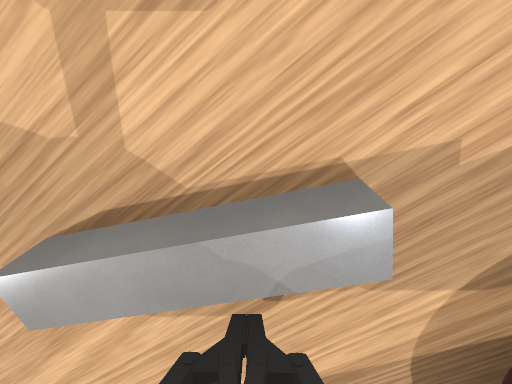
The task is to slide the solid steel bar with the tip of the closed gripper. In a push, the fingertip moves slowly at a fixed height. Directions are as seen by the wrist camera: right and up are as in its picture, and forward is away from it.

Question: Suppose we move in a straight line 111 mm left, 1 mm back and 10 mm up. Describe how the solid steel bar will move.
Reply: It slides along with almost no turn.
